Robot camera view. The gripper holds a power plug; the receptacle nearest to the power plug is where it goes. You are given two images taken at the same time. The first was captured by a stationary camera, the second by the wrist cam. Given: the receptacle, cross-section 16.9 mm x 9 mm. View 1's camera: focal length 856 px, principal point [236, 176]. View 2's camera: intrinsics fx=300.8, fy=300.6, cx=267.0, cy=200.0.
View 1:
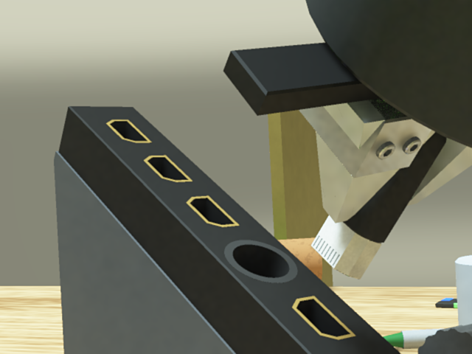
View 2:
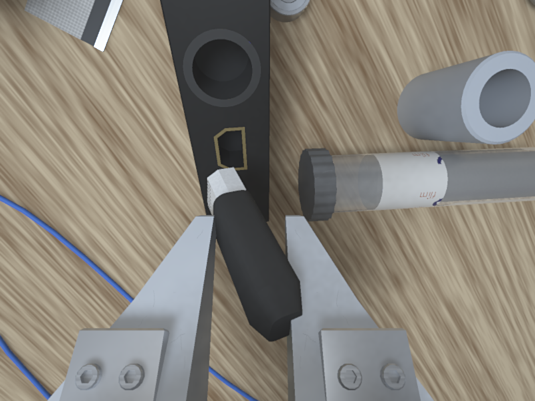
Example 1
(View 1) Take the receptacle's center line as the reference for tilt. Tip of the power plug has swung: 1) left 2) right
1
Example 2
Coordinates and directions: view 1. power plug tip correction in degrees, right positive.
10
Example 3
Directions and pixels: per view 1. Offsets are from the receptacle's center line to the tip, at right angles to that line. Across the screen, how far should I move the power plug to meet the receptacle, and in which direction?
2.6 mm to the right
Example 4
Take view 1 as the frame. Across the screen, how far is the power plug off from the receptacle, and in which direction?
2.6 mm to the left
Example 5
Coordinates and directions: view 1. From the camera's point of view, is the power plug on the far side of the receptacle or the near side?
The near side
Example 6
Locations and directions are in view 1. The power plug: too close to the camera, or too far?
Too close
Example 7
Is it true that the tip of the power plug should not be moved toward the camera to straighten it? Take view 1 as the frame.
Yes
